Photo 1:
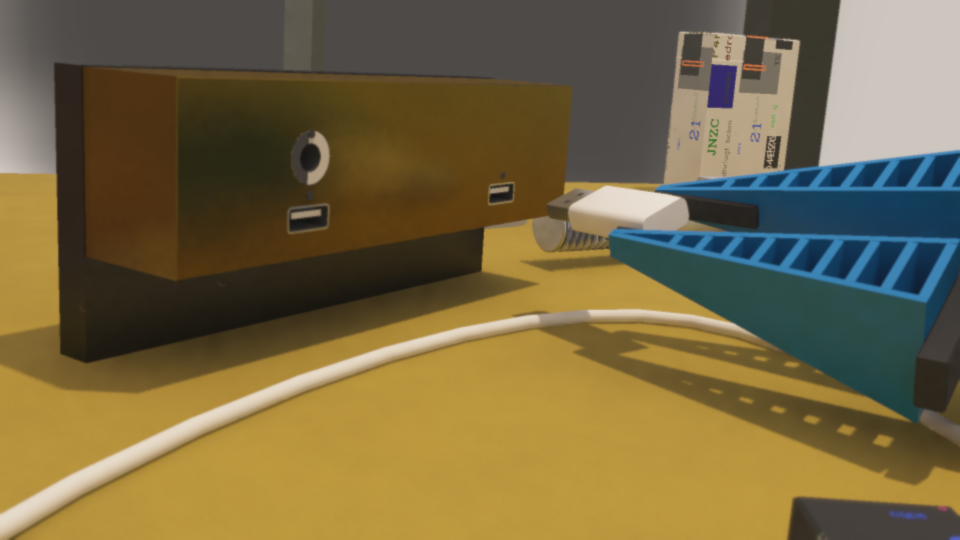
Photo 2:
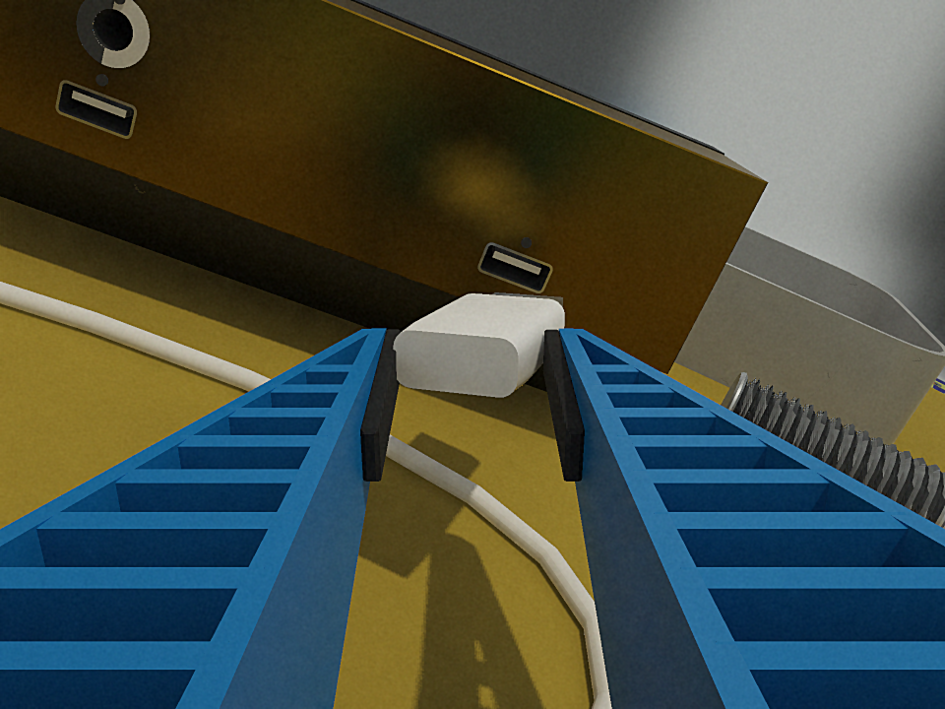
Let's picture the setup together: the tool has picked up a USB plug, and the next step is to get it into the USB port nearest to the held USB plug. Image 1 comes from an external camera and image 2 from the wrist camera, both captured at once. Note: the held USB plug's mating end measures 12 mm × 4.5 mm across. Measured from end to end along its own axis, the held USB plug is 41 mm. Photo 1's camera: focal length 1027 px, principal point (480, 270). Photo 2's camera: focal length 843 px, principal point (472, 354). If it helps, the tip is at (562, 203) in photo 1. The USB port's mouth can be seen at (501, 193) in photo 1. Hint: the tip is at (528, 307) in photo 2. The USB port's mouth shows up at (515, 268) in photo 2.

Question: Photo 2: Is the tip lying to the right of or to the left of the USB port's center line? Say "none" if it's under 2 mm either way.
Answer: none
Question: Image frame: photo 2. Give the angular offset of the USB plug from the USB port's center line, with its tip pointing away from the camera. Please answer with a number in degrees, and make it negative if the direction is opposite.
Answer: 12
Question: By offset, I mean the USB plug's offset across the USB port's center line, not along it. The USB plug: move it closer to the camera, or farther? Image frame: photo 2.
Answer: Closer
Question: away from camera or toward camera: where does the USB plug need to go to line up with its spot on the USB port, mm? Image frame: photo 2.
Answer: toward camera, 1.0 mm
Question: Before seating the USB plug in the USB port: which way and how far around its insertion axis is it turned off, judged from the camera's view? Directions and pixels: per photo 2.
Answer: counterclockwise 21°
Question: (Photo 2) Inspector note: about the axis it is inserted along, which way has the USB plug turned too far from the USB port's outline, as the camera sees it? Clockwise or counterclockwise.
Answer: counterclockwise
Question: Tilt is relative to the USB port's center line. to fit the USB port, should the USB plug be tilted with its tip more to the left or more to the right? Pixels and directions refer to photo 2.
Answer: left
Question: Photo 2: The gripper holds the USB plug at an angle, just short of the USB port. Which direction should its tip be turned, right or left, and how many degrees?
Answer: Left, 15 degrees
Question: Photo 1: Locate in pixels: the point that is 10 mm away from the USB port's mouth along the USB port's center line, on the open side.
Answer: (529, 197)
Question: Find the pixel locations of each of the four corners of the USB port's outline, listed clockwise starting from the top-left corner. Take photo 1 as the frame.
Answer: (489, 186), (513, 183), (512, 200), (488, 203)
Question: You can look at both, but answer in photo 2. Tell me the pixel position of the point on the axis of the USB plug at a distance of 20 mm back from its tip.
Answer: (497, 330)
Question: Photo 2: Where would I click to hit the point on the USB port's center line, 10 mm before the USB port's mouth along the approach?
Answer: (517, 284)
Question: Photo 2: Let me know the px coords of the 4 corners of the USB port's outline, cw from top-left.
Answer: (489, 243), (551, 267), (540, 291), (479, 268)
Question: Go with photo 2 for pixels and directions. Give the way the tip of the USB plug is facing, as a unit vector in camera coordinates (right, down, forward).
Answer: [0.29, -0.22, 0.93]
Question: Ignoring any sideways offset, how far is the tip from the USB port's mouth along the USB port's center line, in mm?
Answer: 20.3 mm
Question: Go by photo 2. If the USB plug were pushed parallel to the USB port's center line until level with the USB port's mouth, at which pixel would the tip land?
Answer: (521, 272)
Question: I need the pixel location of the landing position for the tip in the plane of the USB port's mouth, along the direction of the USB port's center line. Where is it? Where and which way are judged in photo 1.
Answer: (504, 193)
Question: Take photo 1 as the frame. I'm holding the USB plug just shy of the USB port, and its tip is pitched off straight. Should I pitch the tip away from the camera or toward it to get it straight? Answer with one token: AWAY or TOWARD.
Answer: TOWARD
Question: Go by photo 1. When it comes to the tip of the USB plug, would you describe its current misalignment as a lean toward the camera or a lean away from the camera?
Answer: Away
